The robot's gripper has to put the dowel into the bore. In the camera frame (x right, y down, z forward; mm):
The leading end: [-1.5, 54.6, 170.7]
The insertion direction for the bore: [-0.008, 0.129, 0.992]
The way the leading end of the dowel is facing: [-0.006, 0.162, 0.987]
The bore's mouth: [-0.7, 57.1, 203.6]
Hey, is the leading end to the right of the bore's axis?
No
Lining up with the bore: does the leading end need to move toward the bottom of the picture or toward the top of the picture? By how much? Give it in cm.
0.18 cm up
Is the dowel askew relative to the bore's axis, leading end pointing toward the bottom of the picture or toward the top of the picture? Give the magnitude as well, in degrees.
2° down
